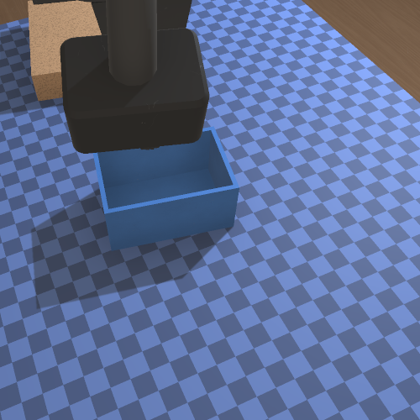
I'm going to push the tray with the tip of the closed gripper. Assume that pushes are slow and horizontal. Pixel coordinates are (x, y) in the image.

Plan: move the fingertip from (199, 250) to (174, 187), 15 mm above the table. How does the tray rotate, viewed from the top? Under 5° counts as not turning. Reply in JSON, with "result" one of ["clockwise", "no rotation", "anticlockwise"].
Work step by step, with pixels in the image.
In the image, it goes mostly up.
The center of mass is at (163, 191). Projected to the push's height, it's at (163, 196).
The push's line passes right of the center of mass.
Pushing up, right of the center of mass, turns it counterclockwise.
Answer: {"result": "anticlockwise"}
